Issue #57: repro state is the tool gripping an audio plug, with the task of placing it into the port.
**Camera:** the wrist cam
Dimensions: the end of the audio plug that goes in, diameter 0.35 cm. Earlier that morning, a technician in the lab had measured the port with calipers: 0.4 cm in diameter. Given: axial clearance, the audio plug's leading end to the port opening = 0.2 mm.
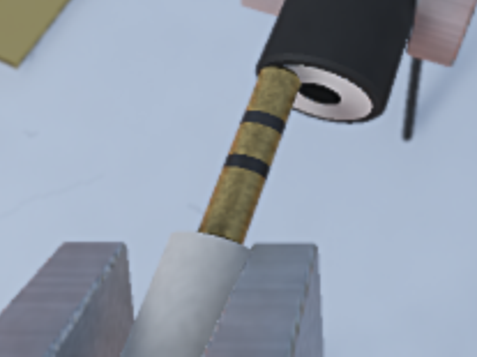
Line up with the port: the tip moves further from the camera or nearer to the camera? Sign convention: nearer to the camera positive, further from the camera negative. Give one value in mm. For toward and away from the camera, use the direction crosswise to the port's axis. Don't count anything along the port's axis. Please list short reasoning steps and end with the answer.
Tip at [282, 72], port at [319, 93]
Gap along the axis ≈ 0.2 mm
Pushed straight in, it lands at [283, 70]
Its miss has a component of 10.8 px nearer to the camera
Scale that way ≈ 4.88 px/mm
Offset = 10.8 / 4.88 = 2.2 mm
So: -2.2
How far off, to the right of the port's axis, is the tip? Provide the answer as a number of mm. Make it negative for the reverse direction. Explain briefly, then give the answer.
Tip at [282, 72], port at [319, 93]
Gap along the axis ≈ 0.2 mm
Pushed straight in, it lands at [283, 70]
Its miss has a component of 41.8 px to the left
Scale that way ≈ 11.76 px/mm
Offset = 41.8 / 11.76 = 3.6 mm
So: -3.6
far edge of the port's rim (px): [315, 102]
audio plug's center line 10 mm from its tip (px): [237, 192]
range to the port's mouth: 8.2 cm
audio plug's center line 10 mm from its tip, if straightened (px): [234, 191]
